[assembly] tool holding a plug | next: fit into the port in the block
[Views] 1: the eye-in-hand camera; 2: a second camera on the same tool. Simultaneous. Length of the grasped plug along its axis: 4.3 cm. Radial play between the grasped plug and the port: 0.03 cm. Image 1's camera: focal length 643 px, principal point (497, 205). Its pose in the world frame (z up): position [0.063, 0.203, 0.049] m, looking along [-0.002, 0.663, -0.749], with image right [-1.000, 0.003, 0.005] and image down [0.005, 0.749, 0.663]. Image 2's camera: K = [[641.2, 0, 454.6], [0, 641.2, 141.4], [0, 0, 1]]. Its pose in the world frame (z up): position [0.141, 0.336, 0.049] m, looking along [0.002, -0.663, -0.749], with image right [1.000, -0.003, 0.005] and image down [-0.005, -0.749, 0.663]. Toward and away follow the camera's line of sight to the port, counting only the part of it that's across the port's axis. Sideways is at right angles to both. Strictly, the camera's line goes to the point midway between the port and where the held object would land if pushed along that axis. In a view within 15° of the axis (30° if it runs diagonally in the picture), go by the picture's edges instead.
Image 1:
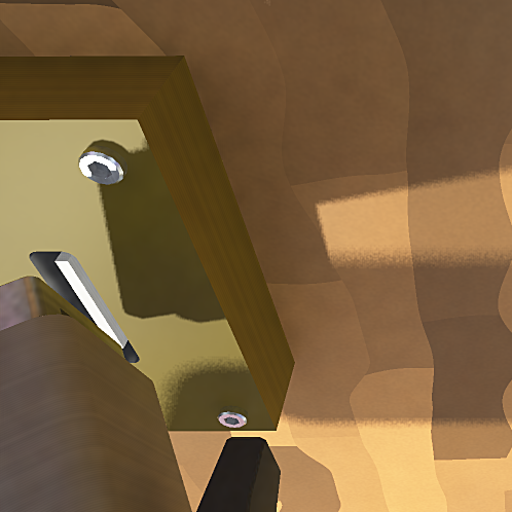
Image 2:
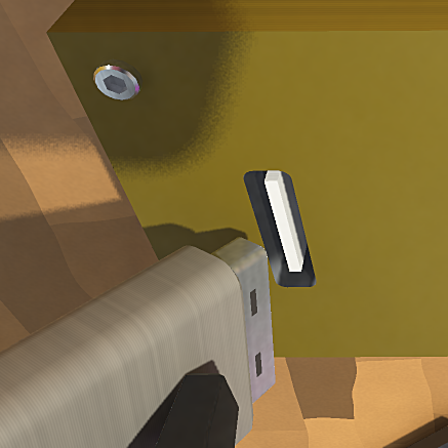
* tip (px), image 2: (257, 313)
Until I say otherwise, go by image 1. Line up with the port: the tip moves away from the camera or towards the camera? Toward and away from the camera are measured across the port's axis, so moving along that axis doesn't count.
away
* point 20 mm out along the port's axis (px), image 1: (4, 454)
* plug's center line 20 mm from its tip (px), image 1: (98, 482)
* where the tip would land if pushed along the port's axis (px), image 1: (89, 276)
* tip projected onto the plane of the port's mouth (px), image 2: (269, 267)
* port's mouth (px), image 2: (282, 234)
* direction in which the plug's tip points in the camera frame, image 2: [0.49, -0.34, 0.80]
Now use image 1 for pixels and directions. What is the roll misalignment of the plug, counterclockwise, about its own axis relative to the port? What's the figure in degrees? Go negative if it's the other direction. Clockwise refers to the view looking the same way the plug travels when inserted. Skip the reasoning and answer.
0
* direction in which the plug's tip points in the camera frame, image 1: [-0.49, -0.75, 0.43]
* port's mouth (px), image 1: (88, 312)
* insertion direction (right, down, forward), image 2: [0.00, -0.66, 0.75]
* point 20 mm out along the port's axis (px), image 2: (246, 376)
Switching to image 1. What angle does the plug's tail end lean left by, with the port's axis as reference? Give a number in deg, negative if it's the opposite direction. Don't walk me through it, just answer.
-34
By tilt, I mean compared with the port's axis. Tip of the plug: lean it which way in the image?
Right
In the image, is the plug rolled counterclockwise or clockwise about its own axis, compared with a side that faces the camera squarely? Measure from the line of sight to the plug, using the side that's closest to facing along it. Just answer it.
counterclockwise
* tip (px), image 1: (60, 323)
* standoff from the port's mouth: 0.0074 m
